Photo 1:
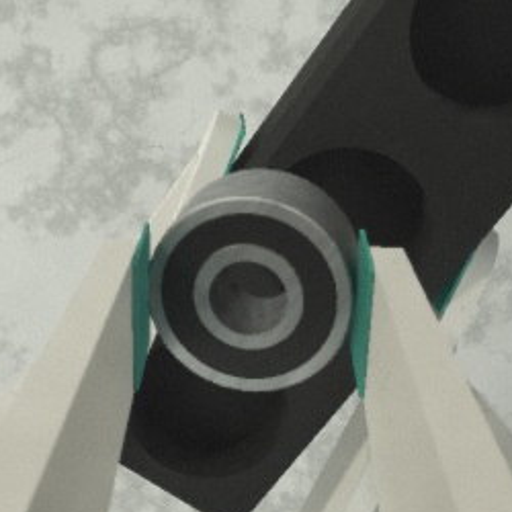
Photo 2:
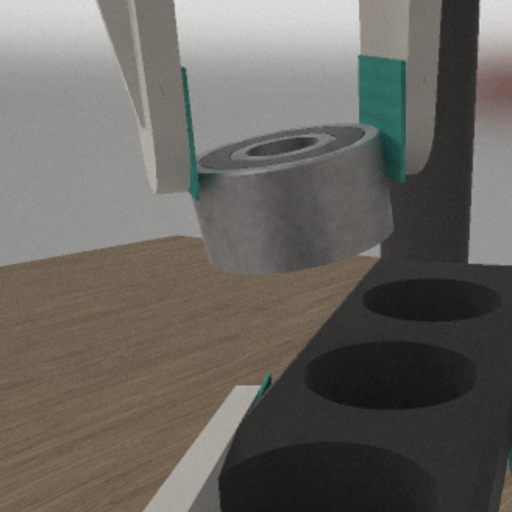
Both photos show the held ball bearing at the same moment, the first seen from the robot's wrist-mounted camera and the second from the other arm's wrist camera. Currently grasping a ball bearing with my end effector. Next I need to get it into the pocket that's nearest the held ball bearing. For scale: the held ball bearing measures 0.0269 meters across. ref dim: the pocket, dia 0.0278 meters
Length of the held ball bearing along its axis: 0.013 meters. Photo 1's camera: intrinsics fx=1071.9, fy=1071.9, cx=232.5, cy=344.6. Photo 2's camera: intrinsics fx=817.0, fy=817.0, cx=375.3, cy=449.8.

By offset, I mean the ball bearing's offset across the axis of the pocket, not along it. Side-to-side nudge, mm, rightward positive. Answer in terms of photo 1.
12.2 mm

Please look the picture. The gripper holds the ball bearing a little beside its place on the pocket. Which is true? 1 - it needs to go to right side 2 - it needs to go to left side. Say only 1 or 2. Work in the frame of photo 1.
1

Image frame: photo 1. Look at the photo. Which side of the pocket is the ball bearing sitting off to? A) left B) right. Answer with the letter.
A

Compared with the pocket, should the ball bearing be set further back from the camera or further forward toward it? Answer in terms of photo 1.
Further back

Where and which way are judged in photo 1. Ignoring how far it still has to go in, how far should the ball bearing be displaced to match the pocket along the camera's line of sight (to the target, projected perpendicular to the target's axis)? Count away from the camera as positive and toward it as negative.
+4.4 mm

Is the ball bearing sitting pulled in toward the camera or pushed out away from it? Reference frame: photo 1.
Pulled in toward the camera, 4.4 mm.

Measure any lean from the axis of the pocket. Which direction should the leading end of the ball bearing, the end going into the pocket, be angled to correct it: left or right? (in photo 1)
left

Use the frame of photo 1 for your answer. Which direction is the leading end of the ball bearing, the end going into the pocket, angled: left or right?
right

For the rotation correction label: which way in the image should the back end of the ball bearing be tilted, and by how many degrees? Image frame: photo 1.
Right, 8°
